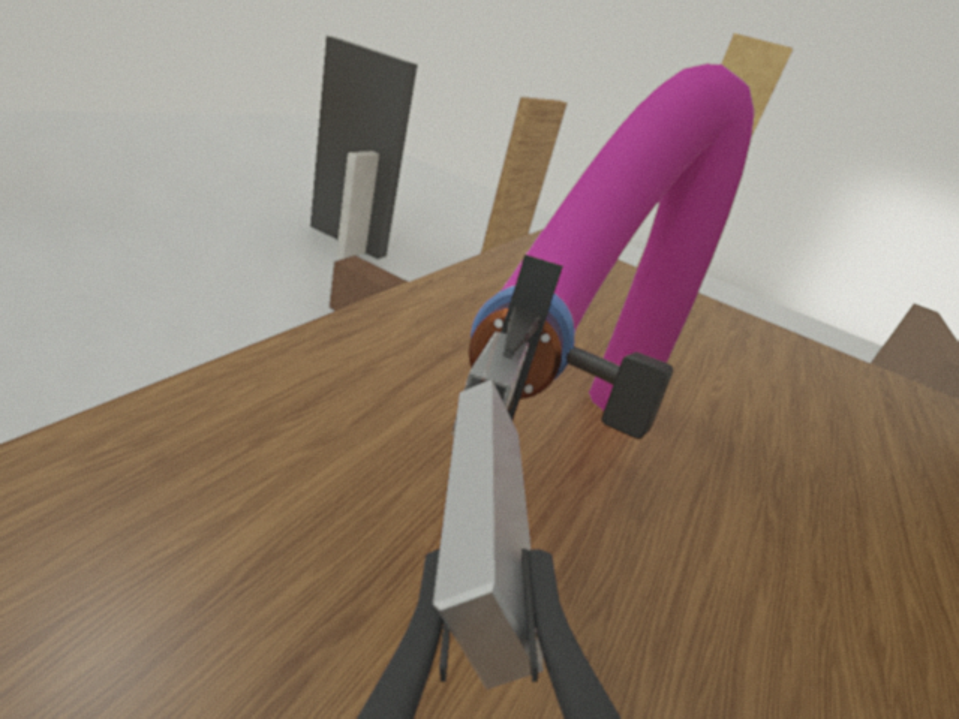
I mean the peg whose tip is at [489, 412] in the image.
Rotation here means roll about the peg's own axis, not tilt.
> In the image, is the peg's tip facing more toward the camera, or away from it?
Away
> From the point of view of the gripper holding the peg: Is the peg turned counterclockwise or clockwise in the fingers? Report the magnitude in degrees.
Counterclockwise, 24 degrees
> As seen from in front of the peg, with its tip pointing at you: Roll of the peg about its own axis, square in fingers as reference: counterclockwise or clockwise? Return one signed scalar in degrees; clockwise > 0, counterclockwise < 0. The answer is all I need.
+24
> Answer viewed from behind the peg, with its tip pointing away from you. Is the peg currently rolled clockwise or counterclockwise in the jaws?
Counterclockwise
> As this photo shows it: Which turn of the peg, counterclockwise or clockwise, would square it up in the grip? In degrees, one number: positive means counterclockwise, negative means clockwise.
-24
